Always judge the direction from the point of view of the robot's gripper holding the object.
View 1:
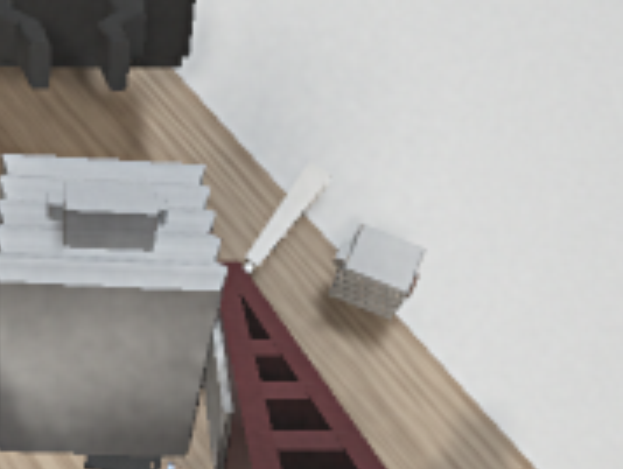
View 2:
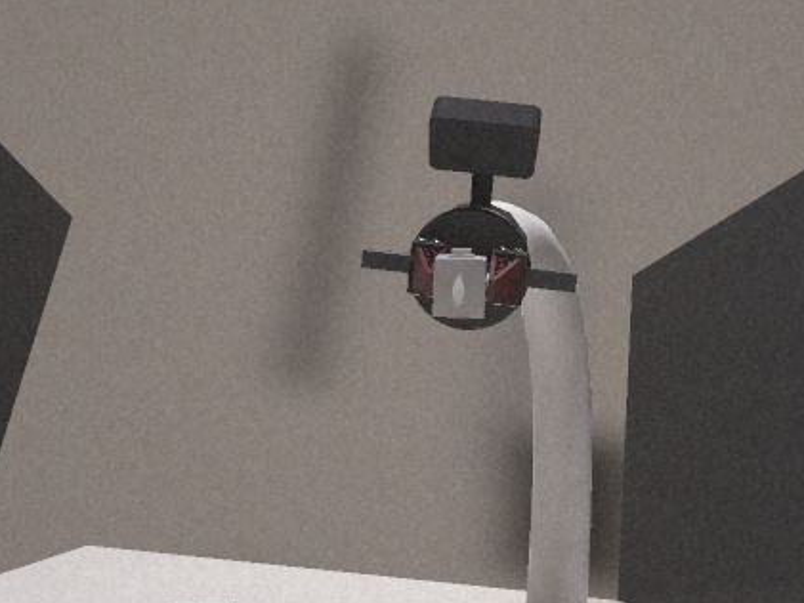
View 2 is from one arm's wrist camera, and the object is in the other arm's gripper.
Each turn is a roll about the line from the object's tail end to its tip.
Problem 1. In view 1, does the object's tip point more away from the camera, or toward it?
away
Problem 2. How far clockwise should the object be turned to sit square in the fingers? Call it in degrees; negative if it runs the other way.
-4
